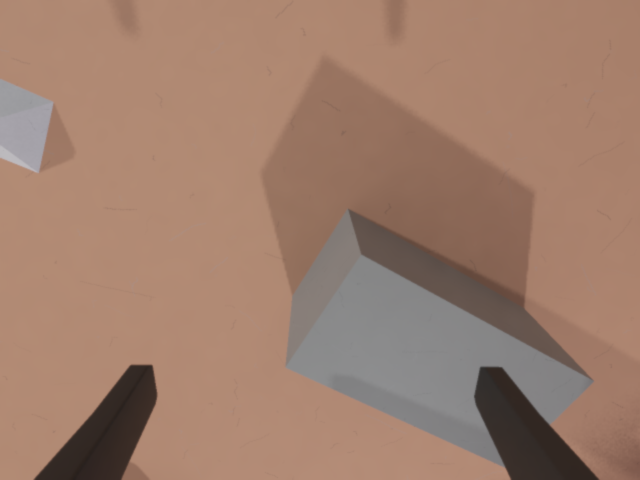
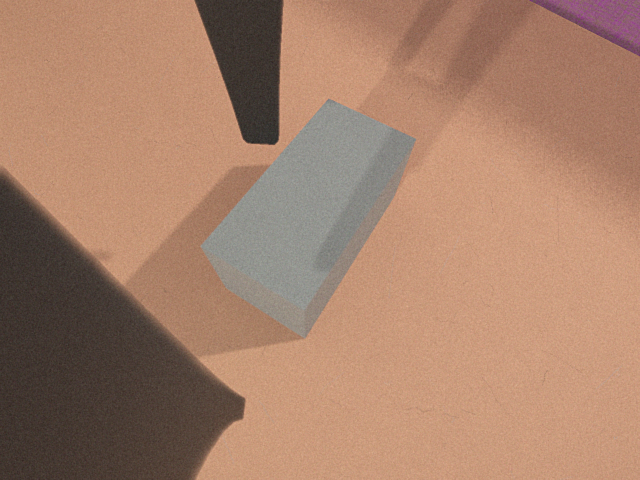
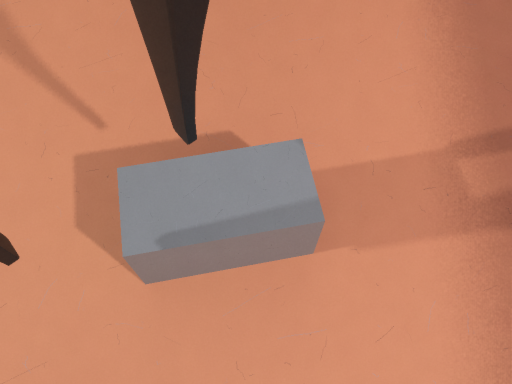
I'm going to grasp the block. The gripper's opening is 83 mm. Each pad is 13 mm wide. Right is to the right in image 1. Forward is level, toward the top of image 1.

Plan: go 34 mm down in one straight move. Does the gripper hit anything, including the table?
Yes.
